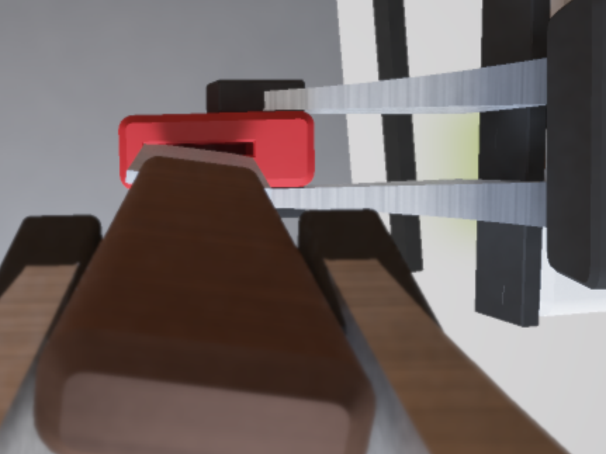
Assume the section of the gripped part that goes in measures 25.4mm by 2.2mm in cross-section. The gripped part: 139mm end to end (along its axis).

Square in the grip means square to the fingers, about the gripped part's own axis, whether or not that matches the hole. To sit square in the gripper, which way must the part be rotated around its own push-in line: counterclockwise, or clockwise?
It must be rotated counterclockwise, by 9 degrees.
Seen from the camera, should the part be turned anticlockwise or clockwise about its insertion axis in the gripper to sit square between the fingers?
Anticlockwise
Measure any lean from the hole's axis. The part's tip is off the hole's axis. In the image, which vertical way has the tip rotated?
Up
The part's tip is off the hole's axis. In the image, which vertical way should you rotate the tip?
Down
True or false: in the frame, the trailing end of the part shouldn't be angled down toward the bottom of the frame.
True
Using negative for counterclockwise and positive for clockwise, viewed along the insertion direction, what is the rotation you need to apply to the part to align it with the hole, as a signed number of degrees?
-9°
